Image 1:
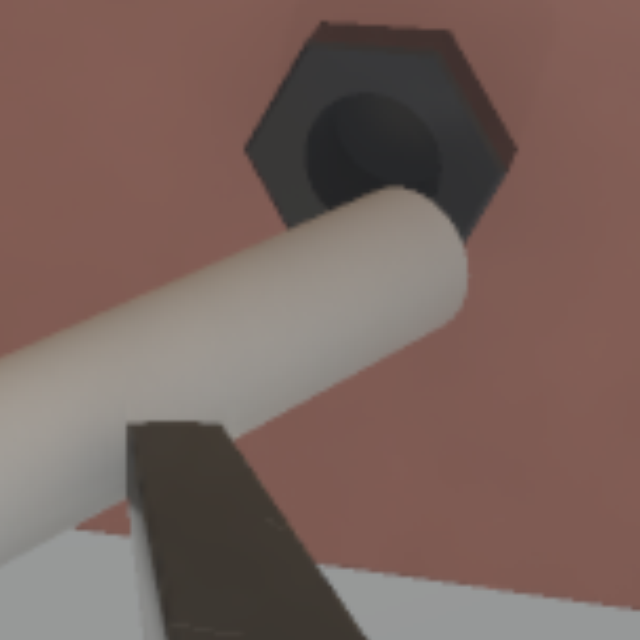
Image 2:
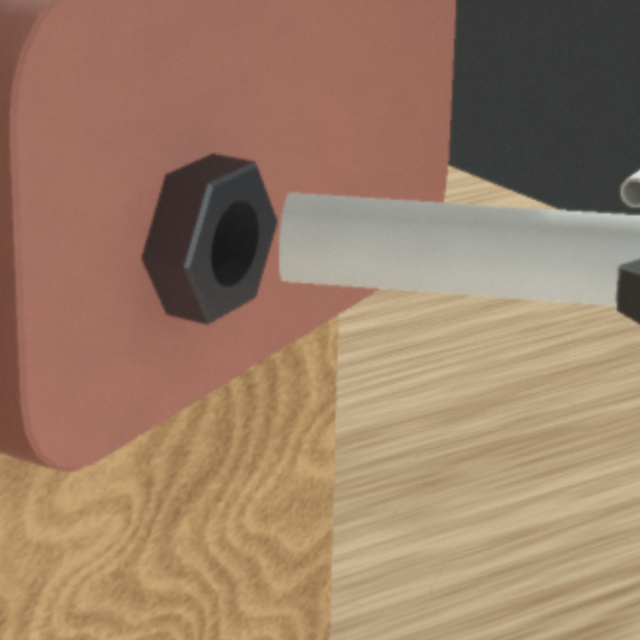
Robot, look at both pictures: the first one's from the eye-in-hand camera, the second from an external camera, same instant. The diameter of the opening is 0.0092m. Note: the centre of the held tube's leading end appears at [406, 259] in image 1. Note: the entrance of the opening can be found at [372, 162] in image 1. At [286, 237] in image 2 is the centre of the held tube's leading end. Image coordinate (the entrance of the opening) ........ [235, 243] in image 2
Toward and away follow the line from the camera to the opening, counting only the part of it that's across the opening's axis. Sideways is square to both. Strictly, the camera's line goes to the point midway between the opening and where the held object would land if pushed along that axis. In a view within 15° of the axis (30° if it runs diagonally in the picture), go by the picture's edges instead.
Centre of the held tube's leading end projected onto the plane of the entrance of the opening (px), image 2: [216, 222]
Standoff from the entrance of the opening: 8.3 mm
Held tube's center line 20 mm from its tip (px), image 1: [221, 350]
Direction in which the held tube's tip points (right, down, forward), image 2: [-0.97, -0.08, 0.23]
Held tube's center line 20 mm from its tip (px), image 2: [490, 251]
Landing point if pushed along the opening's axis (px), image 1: [426, 218]

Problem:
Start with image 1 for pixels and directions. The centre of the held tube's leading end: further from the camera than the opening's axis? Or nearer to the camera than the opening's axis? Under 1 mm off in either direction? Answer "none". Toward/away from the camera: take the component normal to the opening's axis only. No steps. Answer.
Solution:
Further

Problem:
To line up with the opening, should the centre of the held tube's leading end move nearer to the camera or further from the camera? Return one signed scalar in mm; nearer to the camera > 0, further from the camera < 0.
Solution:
1.3

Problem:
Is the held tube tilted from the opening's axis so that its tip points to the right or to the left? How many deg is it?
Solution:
19 deg right
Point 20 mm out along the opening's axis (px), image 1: [313, 259]
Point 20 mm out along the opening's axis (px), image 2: [407, 281]

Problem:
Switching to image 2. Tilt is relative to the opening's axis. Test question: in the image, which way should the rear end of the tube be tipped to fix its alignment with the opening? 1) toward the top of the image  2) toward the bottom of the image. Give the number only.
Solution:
2
